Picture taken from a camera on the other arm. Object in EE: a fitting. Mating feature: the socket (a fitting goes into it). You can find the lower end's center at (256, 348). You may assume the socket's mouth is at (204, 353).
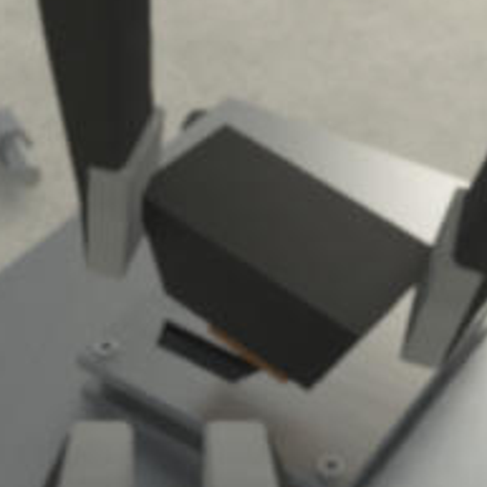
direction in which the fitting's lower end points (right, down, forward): [-0.08, 0.59, 0.81]

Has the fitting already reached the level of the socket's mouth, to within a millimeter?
no
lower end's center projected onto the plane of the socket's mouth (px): (254, 380)
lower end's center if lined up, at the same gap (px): (204, 321)

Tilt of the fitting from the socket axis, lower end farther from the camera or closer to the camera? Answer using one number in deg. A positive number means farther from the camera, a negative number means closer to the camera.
5

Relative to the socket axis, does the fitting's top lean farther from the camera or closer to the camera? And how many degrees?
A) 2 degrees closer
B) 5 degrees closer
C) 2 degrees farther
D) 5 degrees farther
B

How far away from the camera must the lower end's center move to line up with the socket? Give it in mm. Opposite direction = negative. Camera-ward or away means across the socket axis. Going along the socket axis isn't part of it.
9.1

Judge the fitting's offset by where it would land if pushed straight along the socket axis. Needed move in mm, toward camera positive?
-9.1 mm

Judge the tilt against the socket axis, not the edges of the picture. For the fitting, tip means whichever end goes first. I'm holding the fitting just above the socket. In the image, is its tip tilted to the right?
No

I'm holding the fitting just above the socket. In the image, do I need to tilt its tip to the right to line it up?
Yes

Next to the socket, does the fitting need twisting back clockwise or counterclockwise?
counterclockwise
